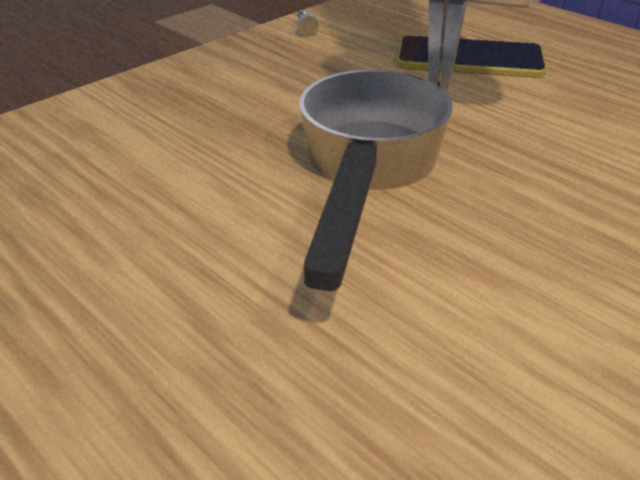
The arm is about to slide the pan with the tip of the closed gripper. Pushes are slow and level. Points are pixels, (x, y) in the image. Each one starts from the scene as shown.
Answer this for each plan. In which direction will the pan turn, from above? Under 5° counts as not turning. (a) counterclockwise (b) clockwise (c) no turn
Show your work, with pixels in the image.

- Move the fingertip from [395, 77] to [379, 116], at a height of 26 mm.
Center of mass: [371, 142]
The line of the push goes through the center of mass.
That leaves almost no lever to turn it.
Answer: c

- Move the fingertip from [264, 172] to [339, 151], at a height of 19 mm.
Center of mass: [371, 142]
Looking along the push, its line passes 1 mm right of the center of mass.
That leaves almost no lever to turn it.
Answer: c

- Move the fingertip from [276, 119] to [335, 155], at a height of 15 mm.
Center of mass: [371, 142]
Looking along the push, its line passes 31 mm right of the center of mass.
Pushing on the right turns it counterclockwise.
Answer: a
